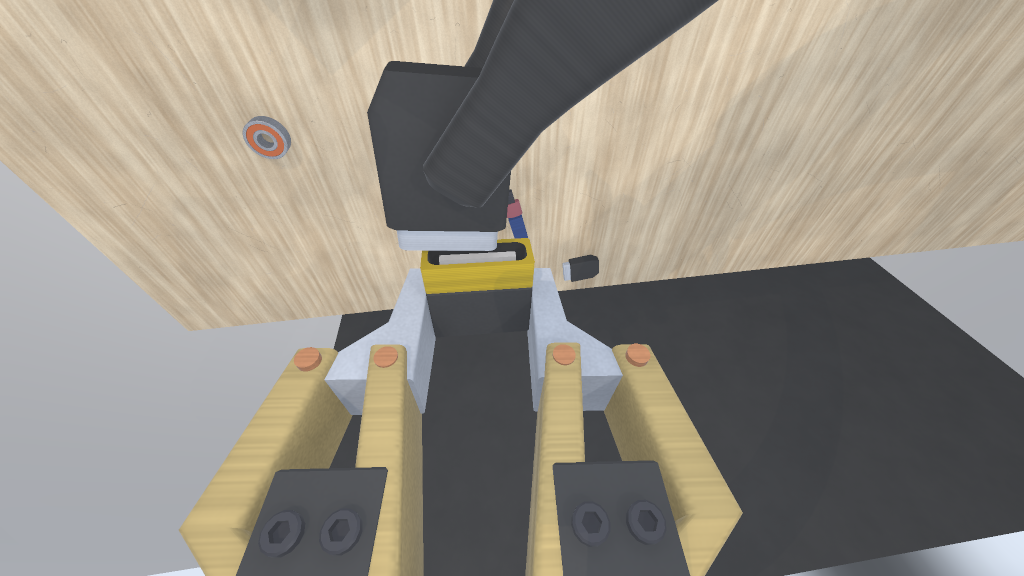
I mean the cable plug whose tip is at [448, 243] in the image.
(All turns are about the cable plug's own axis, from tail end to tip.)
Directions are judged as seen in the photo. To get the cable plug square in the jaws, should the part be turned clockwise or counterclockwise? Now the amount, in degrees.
0 deg
